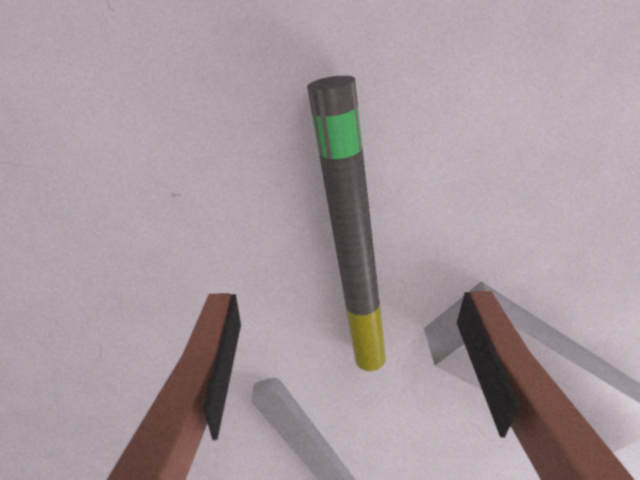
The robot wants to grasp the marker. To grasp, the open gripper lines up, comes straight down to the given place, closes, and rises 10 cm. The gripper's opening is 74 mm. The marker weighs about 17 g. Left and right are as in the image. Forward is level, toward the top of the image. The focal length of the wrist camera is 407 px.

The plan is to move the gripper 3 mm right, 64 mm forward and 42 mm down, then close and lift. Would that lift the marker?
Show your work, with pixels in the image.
Open fingertips: [245, 77] and [469, 76]
Their height above the table: 6 mm
Way in: clear.
The fingers overlap it by 10 mm from their tips.
Width at the pads: 16 mm
Once gripped, the pads press on it head-on.
Weight: about 17 g
Center of mass: [355, 252], 68 mm horizontally from the middle of where it's gripped
The pads can hold that.
Answer: Yes

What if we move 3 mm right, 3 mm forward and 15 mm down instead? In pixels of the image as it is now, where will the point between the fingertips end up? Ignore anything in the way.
[355, 272]

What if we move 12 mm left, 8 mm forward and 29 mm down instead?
[312, 239]

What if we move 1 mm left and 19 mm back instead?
[345, 346]

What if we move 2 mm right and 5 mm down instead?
[354, 298]

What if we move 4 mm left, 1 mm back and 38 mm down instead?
[333, 246]

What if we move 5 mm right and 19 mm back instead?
[362, 347]
